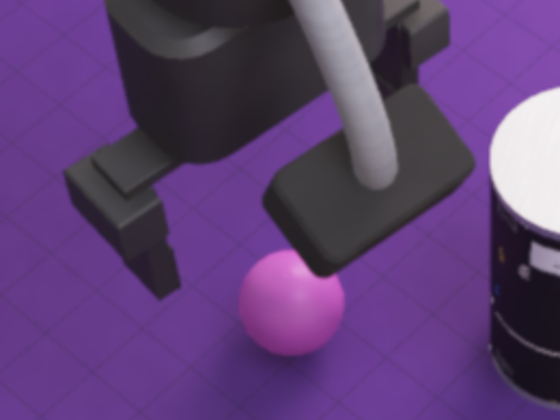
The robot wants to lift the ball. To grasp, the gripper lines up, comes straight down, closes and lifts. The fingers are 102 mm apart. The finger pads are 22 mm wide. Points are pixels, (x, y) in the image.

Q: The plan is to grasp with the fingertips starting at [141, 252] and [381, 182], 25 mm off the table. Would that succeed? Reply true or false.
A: false
